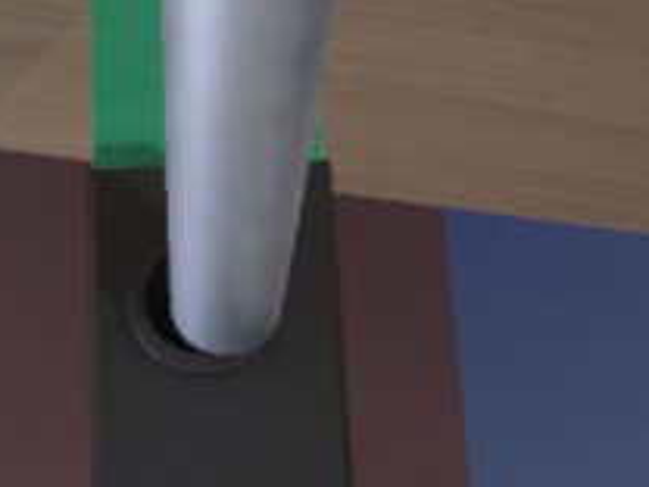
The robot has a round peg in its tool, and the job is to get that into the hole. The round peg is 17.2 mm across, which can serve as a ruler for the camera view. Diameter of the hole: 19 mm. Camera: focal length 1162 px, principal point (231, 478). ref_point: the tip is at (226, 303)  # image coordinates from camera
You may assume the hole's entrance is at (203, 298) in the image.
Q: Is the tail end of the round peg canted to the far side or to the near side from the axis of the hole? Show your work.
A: If it were straight, the round peg would be seen about 23° from end-on
It's seen about 25° from end-on
Its tail end leans 25 - 23 = 2° to the far side, so its tip points to the near side
=> Far side
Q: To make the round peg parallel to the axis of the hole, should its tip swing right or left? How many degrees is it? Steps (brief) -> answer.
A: Tip at (226, 303)
50 mm back along its center line: (240, 119)
If it were straight, that would be at (223, 133)
The difference has a component of 17.4 px right
At about 8.73 px/mm, that's 17.4 / 8.73 = 2.0 mm
Its tail end leans asin(2.0 / 50) = 2° that way, so its tip points left
=> 2° right
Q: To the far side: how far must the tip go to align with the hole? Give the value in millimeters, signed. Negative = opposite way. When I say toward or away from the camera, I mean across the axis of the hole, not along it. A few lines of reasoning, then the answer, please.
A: Tip at (226, 303), hole at (203, 298)
Gap along the axis ≈ 2.8 mm
Pushed straight in, it lands at (226, 310)
Its miss has a component of 12.6 px to the near side
Scale that way ≈ 5.89 px/mm
Offset = 12.6 / 5.89 = 2.1 mm
=> 2.1
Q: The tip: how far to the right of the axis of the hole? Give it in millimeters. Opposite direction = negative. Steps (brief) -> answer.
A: Tip at (226, 303), hole at (203, 298)
Gap along the axis ≈ 2.8 mm
Pushed straight in, it lands at (226, 310)
Its miss has a component of 22.6 px right
Scale that way ≈ 6.3 px/mm
Offset = 22.6 / 6.3 = 3.6 mm
=> 3.6
